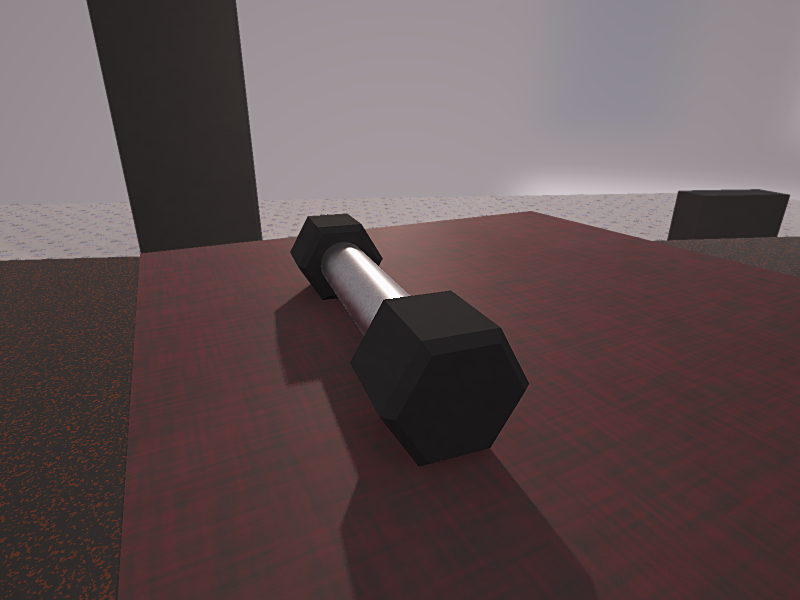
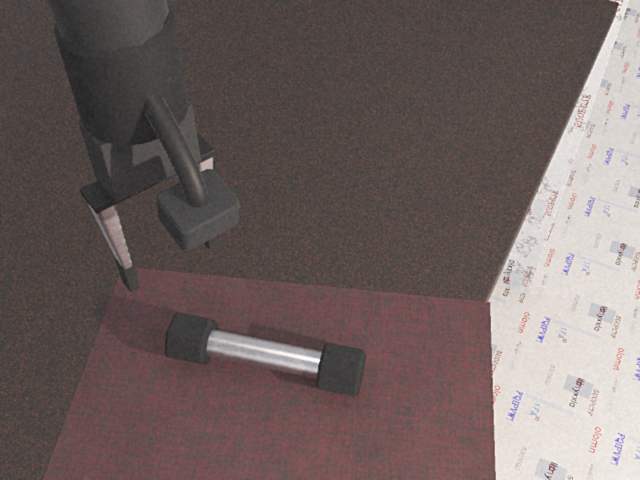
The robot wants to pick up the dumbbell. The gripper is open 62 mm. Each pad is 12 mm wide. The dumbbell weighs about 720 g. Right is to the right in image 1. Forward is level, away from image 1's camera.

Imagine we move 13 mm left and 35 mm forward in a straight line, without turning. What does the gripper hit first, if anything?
Nothing
